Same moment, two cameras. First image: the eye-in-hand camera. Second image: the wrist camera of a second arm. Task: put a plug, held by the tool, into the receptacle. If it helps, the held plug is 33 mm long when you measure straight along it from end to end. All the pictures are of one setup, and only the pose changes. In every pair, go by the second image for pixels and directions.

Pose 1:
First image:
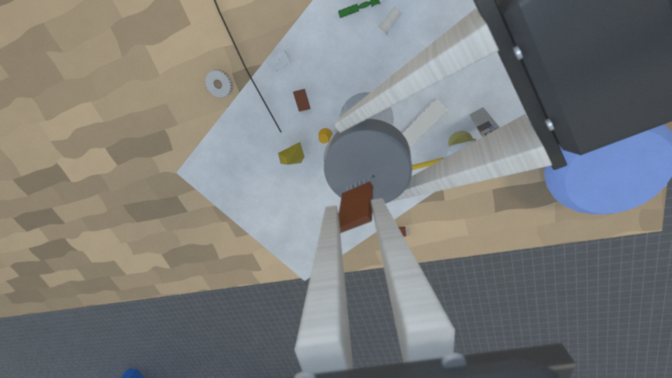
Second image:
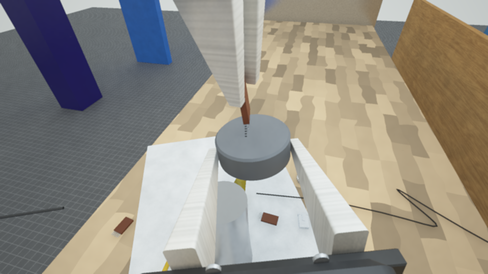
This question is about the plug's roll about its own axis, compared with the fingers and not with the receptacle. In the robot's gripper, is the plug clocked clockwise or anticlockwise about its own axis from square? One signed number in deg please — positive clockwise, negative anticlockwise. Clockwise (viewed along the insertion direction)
-23.2
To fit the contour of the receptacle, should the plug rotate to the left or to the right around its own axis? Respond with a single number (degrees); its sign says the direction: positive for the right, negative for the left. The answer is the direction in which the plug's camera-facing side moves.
2.9
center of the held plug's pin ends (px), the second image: [248, 125]
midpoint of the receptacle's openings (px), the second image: [245, 129]
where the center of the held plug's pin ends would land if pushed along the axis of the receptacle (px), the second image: [249, 128]
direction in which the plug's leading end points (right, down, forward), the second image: [0.16, 0.78, 0.61]
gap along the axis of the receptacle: 1.9 mm

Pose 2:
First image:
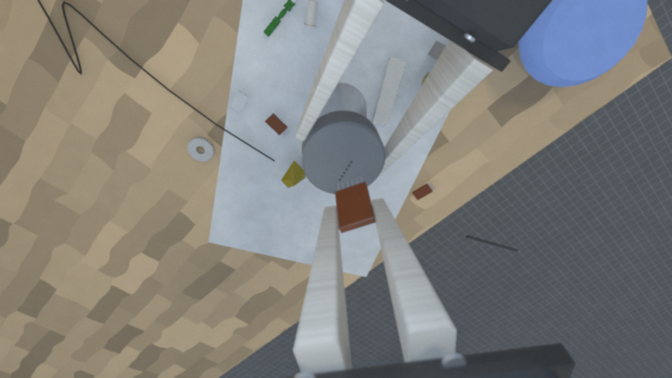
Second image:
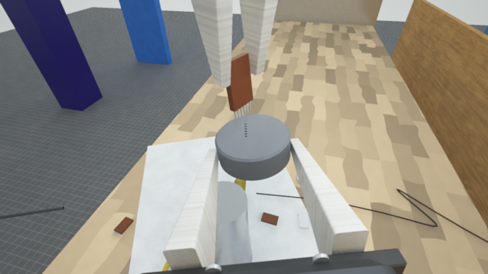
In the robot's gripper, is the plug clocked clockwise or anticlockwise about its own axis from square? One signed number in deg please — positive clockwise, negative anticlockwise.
-11.8
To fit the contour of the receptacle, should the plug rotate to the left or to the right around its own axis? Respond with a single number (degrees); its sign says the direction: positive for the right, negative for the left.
40.0
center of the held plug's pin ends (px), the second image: [243, 115]
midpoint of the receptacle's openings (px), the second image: [245, 129]
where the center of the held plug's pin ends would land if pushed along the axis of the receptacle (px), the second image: [245, 131]
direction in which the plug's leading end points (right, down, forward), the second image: [0.12, 0.81, 0.58]
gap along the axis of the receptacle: 11.8 mm

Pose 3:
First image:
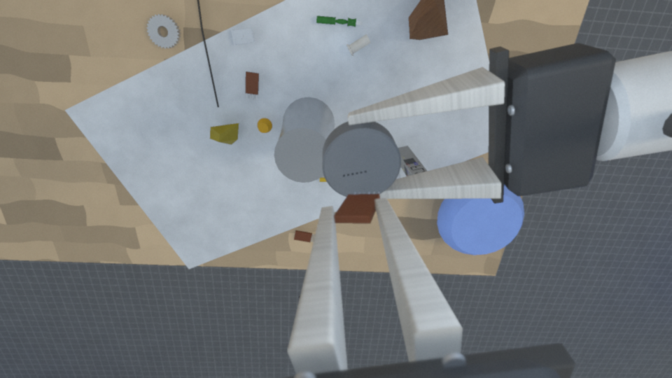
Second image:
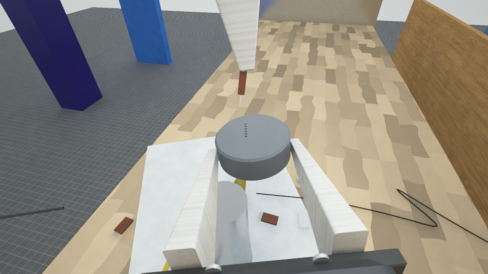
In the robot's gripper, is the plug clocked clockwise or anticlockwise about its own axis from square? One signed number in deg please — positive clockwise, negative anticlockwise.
1.8
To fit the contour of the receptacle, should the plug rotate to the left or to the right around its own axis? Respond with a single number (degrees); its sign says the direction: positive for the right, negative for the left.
2.1
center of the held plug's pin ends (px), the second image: [240, 103]
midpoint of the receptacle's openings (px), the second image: [245, 129]
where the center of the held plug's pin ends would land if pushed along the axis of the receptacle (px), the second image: [244, 134]
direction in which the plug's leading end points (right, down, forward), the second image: [-0.10, 0.92, 0.37]
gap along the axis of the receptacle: 21.1 mm

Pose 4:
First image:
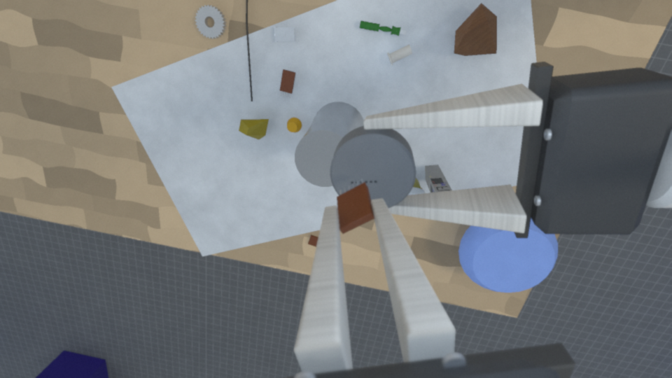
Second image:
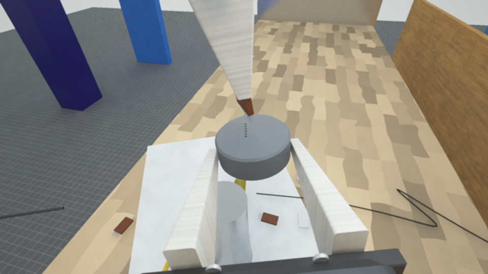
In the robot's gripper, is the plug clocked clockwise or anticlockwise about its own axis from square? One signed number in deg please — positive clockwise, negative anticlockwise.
-22.0
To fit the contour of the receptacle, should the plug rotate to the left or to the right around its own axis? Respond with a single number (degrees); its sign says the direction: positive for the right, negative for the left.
-24.3
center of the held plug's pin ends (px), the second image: [247, 116]
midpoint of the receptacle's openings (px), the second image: [245, 129]
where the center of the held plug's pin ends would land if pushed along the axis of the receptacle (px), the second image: [248, 123]
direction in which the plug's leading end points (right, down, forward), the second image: [0.17, 0.67, 0.72]
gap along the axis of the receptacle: 5.6 mm
